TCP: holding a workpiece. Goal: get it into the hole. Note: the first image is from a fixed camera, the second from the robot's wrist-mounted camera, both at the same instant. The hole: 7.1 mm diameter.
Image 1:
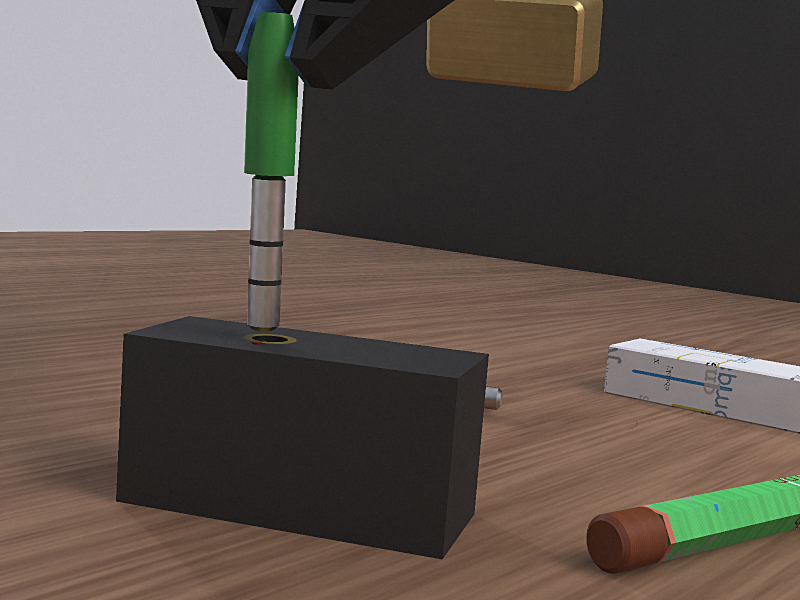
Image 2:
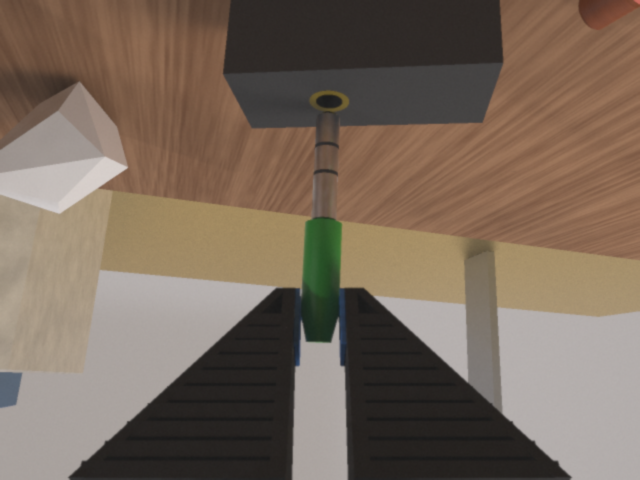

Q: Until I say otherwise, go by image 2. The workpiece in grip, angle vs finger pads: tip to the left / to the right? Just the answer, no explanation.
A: Right
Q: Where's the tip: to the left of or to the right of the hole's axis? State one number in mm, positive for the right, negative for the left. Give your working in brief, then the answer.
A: Tip at (328, 115), hole at (329, 101)
Gap along the axis ≈ 2.3 mm
Pushed straight in, it lands at (328, 107)
Its miss has a component of 0.3 px to the left
Scale that way ≈ 3.77 px/mm
Offset = 0.3 / 3.77 = 0.1 mm
Final answer: -0.1
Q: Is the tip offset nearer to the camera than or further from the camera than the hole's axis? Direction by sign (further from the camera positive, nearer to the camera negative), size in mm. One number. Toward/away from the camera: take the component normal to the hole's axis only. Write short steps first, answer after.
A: Image 2: tip at (328, 115), hole at (329, 101)
Image 1: tip at (263, 328), hole at (270, 339)
Let g be the gap along the axis, d the offset away from image 2's camera, and s the offset to the right in image 2
s ≈ -0.1 mm
In image 2 it looks 3.5 mm out along the axis: 0.86 g + 0.51 d = 3.5
In image 1 it looks 1.9 mm out along the axis: 0.98 g - 0.15 d - 0.09 s = 1.9
Solving: g = 2.4 mm, d = 2.9 mm
Final answer: 2.9
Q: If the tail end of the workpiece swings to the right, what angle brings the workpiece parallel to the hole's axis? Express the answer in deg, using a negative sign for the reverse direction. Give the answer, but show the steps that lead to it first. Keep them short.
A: Tip at (328, 115)
50 mm back along its center line: (320, 302)
If it were straight, that would be at (320, 301)
The difference has a component of 0.0 px to the left
At about 4.13 px/mm, that's 0.0 / 4.13 = 0.0 mm
Its tail end leans asin(0.0 / 50) = 0° that way
Final answer: 0
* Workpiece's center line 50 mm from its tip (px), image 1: (273, 66)
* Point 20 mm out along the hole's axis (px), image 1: (276, 237)
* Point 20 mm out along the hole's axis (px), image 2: (326, 172)
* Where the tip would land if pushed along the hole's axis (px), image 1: (262, 340)
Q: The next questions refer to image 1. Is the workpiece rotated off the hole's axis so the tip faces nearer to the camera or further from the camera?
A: Further
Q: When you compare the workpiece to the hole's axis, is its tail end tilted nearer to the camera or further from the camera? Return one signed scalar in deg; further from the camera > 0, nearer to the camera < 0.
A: -2
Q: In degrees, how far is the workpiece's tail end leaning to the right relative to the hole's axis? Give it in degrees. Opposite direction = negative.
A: -1
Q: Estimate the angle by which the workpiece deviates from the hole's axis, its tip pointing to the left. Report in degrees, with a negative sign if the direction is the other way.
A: -1
